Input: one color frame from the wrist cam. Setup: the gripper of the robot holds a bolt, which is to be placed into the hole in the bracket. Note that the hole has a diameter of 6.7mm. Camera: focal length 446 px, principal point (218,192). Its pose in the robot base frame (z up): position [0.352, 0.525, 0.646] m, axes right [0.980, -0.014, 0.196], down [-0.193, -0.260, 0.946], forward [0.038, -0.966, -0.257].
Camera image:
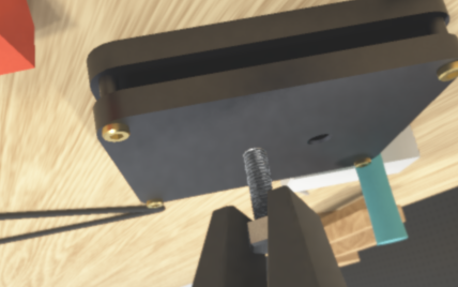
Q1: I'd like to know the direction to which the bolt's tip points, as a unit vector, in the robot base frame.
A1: [0.08, -0.18, -0.98]

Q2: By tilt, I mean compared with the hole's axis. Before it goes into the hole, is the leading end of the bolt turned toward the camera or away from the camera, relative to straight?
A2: away

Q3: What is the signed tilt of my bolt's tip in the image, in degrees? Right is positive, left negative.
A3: 2°

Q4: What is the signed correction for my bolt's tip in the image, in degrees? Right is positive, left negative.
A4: -2°

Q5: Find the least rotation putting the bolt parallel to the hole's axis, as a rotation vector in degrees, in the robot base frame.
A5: [11, 5, 0]

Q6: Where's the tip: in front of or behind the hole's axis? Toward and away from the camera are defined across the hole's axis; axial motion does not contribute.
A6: in front

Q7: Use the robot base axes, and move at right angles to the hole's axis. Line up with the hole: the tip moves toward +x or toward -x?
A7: +x

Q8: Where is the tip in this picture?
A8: (254,153)

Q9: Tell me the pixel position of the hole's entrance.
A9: (319,139)

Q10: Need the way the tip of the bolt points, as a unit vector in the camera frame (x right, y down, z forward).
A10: [-0.11, -0.89, 0.43]

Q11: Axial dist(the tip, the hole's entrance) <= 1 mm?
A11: no

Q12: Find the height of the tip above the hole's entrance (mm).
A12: 11.2 mm

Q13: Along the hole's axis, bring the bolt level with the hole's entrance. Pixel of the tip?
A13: (245,113)

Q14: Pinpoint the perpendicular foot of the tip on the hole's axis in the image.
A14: (328,171)
